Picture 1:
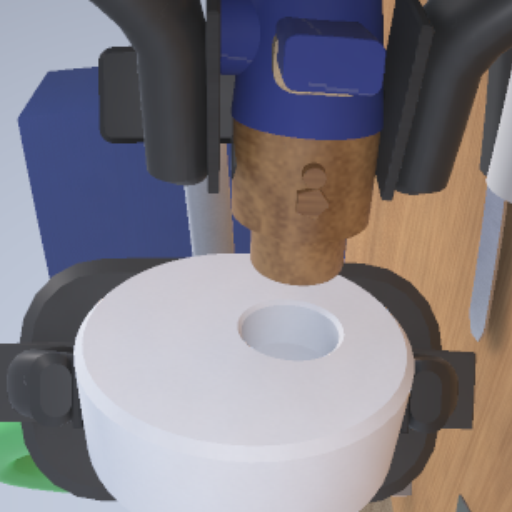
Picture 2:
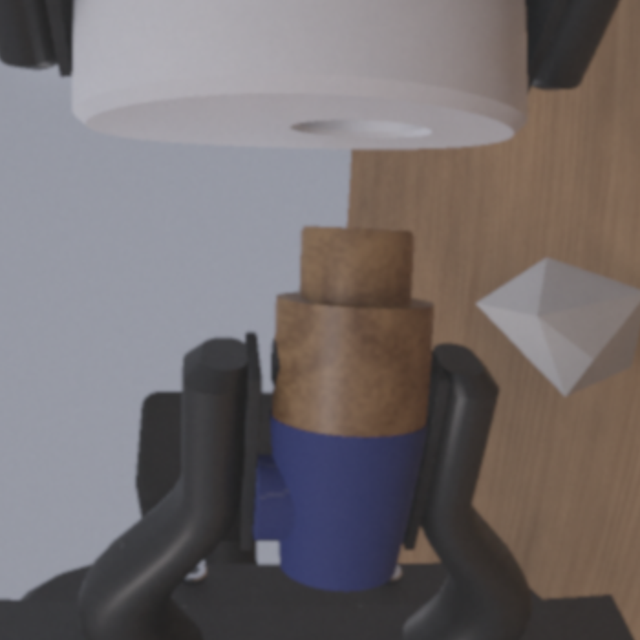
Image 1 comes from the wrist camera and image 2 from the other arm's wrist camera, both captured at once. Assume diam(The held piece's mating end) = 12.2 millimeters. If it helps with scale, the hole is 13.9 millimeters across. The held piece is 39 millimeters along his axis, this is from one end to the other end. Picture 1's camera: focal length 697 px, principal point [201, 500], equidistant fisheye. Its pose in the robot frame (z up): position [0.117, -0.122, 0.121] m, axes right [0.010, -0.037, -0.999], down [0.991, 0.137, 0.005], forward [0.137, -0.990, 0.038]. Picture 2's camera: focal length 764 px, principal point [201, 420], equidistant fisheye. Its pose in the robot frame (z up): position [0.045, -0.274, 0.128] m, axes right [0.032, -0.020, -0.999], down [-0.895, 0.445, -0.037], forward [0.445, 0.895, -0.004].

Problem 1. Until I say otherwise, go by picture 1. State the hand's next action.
It's lined up and straight, so slide it straight in.
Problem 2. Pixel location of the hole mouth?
[290, 328]
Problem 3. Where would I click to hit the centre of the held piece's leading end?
[296, 263]
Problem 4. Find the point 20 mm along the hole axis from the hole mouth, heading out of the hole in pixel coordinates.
[302, 199]
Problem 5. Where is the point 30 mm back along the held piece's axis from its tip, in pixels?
[312, 40]
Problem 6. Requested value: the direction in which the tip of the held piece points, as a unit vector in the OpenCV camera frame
[0.01, 0.65, 0.76]
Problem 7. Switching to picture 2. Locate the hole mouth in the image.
[360, 129]
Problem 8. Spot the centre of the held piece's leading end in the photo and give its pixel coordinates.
[357, 228]
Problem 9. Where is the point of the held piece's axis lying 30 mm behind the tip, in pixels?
[343, 493]
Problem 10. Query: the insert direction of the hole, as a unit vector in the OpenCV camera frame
[0.01, -0.97, -0.26]
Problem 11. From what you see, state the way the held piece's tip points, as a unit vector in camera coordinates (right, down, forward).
[0.01, -0.97, -0.26]
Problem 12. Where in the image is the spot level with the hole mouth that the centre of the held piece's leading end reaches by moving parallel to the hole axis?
[359, 129]
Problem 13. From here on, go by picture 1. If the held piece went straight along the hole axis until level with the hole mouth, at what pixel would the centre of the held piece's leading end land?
[290, 328]
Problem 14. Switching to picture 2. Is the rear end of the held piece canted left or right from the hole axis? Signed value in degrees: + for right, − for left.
0
